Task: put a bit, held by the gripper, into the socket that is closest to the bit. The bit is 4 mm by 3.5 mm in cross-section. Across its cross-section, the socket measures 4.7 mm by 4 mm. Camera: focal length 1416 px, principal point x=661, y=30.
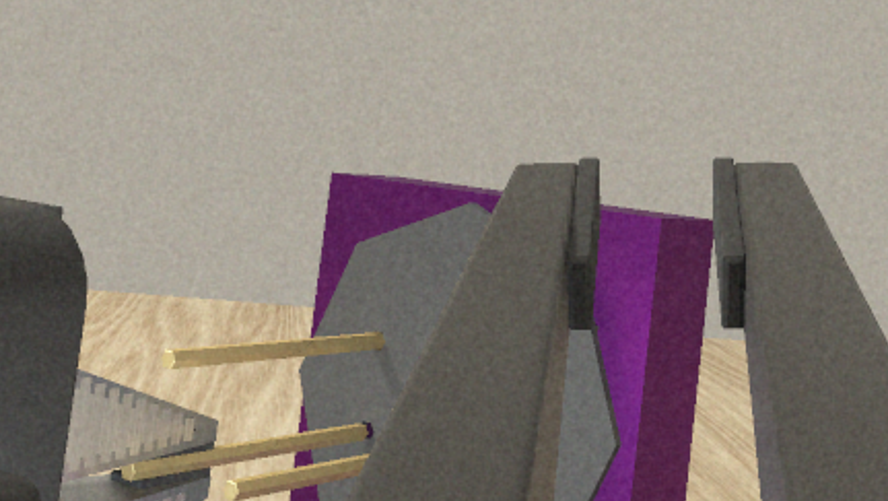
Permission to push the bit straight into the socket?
Yes. It's lined up and straight, so slide it straight in.

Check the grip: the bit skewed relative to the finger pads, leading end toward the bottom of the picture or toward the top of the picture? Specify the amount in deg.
Down, 0.1°

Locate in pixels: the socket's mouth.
x=365, y=431

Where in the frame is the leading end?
x=362, y=431

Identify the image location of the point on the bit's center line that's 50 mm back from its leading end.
x=191, y=460

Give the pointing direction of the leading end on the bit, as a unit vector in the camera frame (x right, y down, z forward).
[0.50, 0.13, 0.86]

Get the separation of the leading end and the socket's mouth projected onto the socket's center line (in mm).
1 mm

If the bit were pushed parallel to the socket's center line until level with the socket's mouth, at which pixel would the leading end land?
x=365, y=431

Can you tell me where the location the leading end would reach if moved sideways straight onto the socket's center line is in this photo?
x=362, y=431

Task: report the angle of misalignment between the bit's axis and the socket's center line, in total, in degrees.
0.1°
